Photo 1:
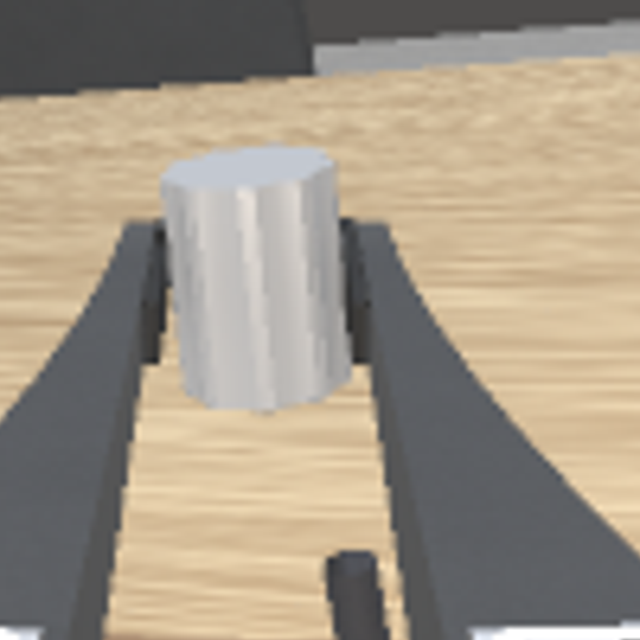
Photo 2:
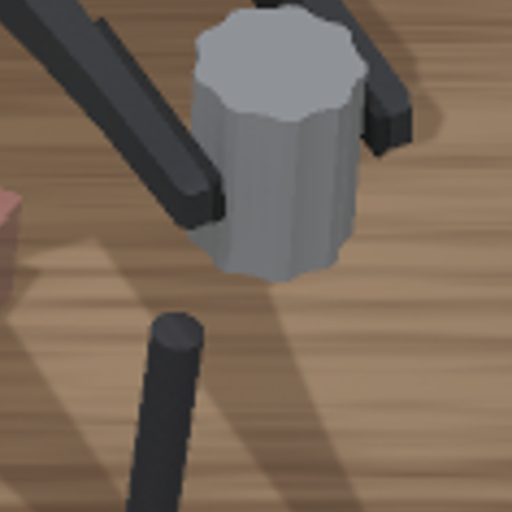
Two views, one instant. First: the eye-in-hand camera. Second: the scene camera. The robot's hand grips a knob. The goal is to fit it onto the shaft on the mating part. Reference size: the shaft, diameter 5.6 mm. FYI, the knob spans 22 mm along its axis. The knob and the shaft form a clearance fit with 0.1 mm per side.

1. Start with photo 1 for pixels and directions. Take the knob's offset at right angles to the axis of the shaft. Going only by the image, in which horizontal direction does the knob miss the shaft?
Leftward
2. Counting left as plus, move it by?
-4.7 mm
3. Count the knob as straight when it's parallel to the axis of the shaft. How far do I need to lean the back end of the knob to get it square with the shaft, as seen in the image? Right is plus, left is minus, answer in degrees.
-4.6°
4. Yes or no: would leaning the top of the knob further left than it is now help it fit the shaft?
yes
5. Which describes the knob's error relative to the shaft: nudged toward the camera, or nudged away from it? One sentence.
It's nudged away from the camera.
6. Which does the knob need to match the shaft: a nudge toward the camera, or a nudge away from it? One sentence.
It needs a nudge toward the camera.
